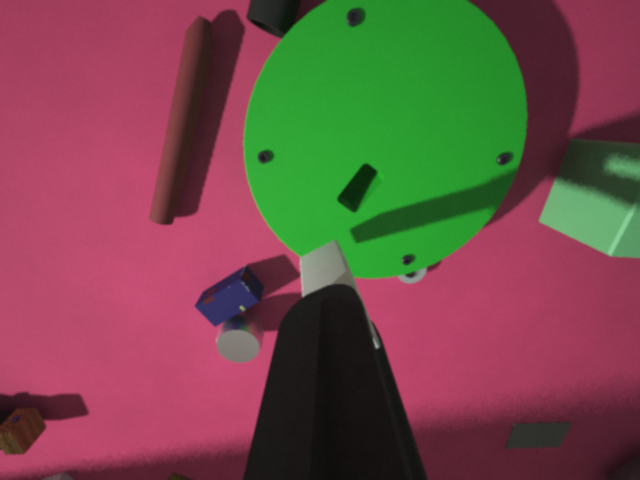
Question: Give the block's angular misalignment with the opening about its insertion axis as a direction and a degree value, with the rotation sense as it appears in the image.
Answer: clockwise 26 deg
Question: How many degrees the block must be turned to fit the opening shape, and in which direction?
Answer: 26° counterclockwise
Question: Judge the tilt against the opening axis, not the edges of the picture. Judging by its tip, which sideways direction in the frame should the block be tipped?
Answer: Right
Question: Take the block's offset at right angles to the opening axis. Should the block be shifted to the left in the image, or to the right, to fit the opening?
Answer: It should be shifted to the right.
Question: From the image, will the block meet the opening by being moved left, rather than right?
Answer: No
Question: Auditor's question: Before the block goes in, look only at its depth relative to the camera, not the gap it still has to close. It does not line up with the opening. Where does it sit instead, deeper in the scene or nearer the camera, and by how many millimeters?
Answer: Deeper in the scene, 18 mm
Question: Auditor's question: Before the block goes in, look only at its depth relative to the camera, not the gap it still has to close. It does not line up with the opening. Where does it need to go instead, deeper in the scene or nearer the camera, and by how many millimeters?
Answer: Nearer the camera, 18 mm
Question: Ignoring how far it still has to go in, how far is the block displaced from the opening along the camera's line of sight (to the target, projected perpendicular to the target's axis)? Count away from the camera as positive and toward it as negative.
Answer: +18 mm
